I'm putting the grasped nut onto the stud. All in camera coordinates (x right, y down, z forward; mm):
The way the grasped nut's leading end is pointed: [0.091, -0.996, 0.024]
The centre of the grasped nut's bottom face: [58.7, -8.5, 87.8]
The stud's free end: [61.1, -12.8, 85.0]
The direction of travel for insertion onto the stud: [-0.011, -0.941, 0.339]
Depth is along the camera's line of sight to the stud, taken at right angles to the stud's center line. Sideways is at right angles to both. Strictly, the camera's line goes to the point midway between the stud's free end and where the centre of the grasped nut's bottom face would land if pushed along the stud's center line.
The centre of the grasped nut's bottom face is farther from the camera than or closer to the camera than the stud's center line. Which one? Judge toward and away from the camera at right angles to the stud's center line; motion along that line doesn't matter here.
Farther
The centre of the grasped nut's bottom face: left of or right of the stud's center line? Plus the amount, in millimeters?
Left, 4.4 mm
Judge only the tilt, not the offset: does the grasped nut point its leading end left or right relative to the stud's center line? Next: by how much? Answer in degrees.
Right, 15.8 degrees
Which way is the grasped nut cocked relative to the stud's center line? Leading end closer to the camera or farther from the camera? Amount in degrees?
Closer, 11.2 degrees
